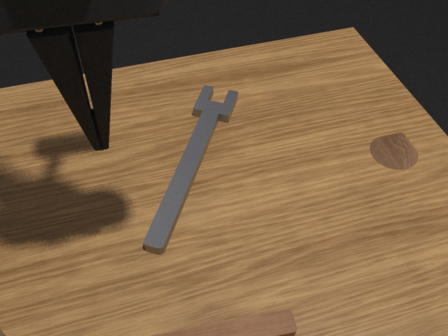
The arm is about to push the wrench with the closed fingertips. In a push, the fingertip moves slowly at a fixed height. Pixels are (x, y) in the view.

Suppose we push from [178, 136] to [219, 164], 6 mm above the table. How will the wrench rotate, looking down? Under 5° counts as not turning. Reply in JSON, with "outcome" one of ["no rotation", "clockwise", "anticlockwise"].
{"outcome": "clockwise"}
